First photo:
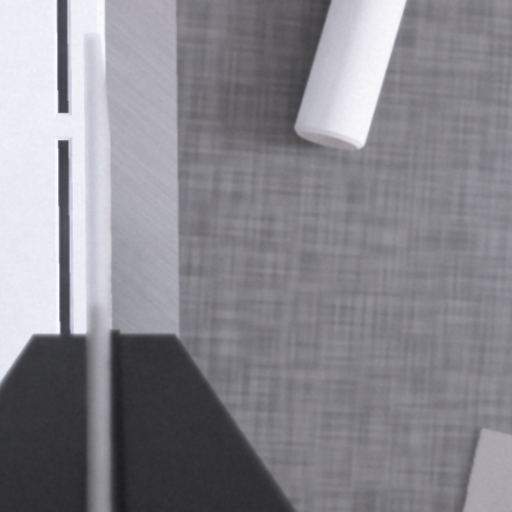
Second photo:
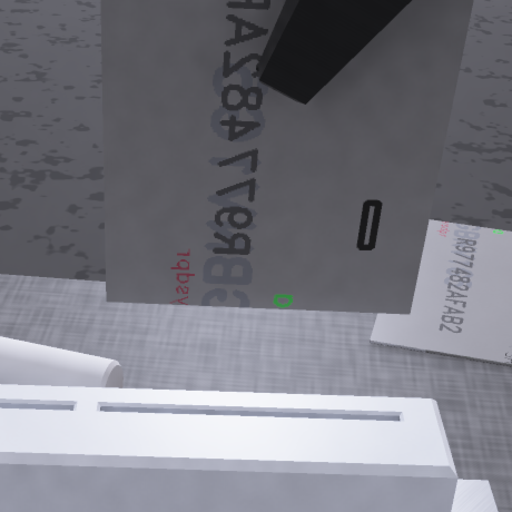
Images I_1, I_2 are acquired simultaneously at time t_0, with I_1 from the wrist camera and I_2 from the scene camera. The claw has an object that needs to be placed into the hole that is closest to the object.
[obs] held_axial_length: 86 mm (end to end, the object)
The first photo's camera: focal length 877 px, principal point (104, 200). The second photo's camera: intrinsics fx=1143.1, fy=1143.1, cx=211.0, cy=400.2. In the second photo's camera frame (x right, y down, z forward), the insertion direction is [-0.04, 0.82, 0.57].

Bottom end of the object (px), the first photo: (108, 309)
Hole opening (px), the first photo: (64, 295)
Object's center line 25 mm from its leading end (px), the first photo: (107, 334)
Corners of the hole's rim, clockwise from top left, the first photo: (58, 142), (68, 142), (71, 448), (60, 449)
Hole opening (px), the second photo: (250, 411)
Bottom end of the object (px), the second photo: (258, 307)
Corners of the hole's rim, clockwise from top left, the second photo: (103, 403), (397, 413), (398, 419), (102, 409)
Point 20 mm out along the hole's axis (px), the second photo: (257, 316)
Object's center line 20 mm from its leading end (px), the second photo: (267, 211)
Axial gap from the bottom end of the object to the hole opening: 18.7 mm
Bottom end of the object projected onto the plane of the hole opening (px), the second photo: (252, 394)
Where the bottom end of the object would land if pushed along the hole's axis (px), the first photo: (96, 297)

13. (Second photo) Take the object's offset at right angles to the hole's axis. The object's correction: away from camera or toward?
Toward the camera.

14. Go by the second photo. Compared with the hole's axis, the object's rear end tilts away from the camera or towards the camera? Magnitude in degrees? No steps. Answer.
7 deg towards

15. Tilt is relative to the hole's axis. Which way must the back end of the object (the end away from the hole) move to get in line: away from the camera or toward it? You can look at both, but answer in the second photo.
Away from the camera

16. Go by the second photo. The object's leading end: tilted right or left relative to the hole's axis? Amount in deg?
1 deg left

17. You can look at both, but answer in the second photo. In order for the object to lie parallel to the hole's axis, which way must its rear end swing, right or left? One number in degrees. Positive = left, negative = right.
+1
